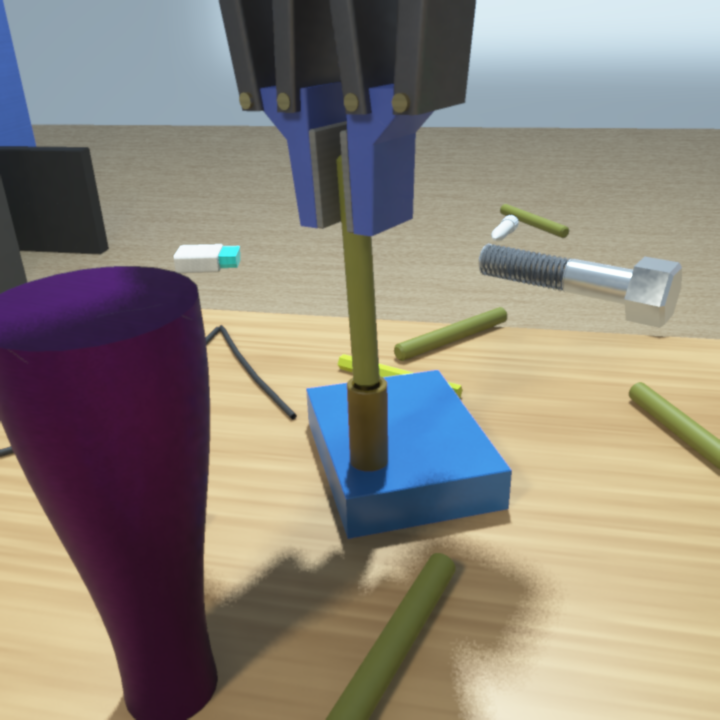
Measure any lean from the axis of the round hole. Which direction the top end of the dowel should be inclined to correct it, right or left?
It should be inclined to the right.

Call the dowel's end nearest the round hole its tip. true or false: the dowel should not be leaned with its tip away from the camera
false

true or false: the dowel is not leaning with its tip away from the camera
true

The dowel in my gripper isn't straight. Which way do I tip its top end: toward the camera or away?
Toward the camera.
